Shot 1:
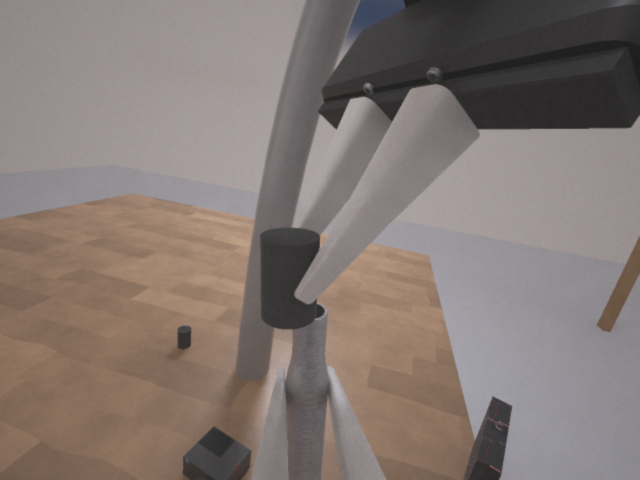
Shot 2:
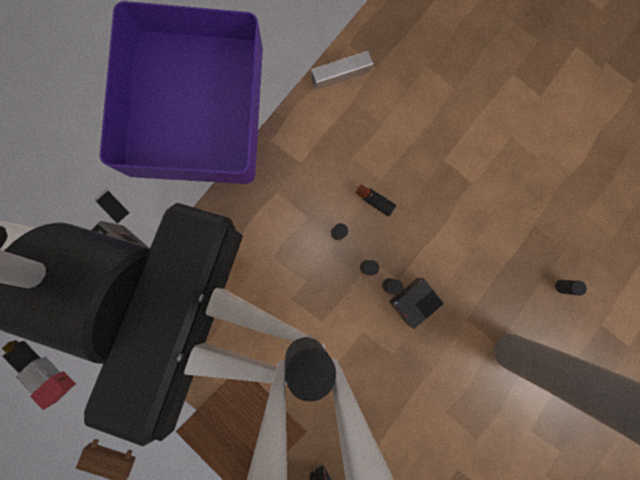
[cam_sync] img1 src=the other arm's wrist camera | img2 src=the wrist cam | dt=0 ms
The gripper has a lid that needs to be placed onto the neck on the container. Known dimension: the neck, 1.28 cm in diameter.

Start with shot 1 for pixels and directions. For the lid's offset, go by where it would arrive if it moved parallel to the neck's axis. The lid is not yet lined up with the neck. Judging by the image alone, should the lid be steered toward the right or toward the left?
Toward the right
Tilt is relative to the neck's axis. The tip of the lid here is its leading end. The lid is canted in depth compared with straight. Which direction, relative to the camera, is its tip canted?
Toward the camera
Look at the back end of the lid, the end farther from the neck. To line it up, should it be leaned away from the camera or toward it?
Toward it
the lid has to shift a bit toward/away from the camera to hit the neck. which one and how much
away, 3.9 mm
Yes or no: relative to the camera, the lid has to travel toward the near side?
No
